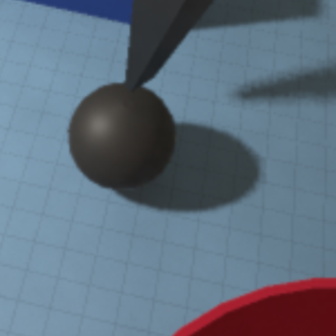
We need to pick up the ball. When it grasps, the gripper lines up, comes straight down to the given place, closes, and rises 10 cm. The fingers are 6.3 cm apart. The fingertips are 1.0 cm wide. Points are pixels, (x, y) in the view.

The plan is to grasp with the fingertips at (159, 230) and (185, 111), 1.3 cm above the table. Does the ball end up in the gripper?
No
